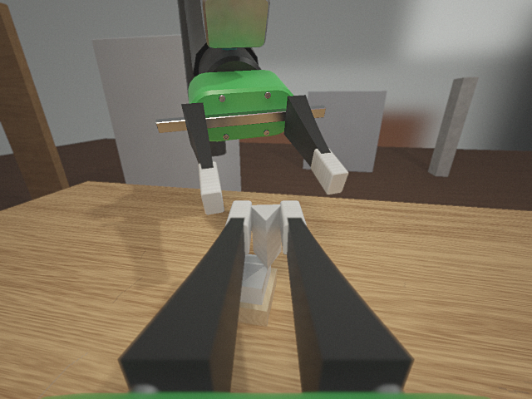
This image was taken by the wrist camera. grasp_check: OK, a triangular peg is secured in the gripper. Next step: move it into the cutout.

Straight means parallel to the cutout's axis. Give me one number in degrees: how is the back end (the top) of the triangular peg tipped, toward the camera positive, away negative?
+7°
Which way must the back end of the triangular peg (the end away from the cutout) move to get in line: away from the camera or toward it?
Away from the camera
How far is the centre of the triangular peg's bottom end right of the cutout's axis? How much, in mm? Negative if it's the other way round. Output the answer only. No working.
11.4
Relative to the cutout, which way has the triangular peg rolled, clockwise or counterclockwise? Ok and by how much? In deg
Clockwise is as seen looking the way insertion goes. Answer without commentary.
11 deg counterclockwise
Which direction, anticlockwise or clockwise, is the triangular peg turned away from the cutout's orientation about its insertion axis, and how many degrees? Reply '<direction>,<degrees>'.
anticlockwise,11
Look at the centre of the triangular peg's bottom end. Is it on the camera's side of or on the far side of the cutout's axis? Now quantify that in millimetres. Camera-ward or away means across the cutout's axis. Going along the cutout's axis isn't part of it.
4.4 mm to the far side
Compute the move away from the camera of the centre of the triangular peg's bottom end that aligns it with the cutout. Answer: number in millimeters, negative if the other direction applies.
-4.4
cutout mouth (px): (246, 268)
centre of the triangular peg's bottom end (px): (267, 257)
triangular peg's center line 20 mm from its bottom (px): (266, 227)
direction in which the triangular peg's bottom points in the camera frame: [0.03, 0.87, 0.49]
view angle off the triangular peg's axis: 46 deg
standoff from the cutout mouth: 3.8 mm
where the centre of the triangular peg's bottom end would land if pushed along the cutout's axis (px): (267, 262)
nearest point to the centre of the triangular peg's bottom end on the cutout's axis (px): (246, 262)
